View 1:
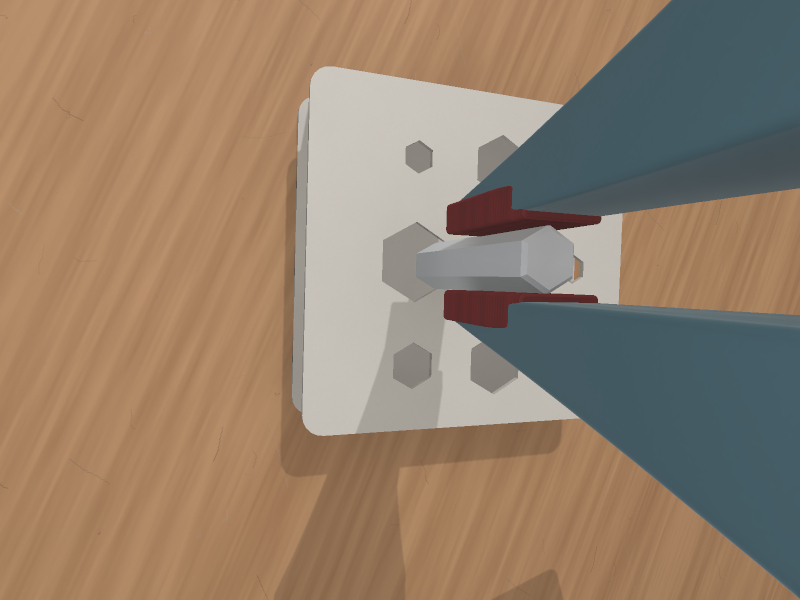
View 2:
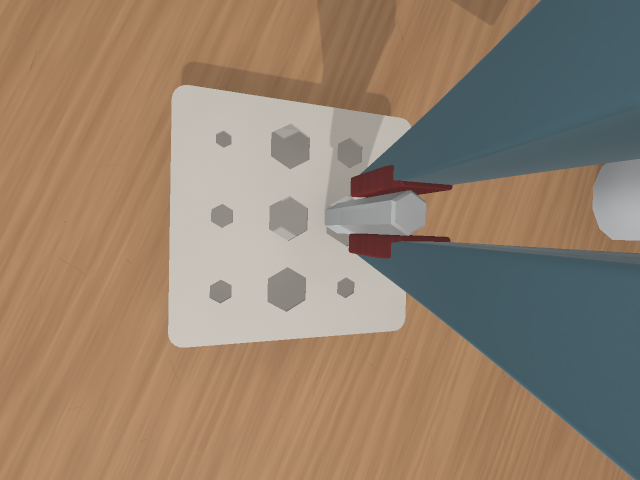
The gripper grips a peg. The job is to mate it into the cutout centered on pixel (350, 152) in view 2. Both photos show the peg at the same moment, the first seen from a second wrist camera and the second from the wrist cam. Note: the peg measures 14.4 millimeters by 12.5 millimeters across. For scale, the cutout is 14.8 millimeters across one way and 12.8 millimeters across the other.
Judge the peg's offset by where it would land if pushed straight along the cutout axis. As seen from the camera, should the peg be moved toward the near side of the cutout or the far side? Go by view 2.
far

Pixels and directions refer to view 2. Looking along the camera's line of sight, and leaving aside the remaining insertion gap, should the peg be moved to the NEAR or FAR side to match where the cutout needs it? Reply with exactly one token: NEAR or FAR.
FAR

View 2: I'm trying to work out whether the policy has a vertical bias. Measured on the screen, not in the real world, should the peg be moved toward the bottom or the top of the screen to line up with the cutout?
Top

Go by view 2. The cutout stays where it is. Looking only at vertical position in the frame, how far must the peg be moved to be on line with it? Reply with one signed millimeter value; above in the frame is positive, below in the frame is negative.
+28 mm

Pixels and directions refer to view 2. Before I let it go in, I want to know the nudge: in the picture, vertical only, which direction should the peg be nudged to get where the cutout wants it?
Up
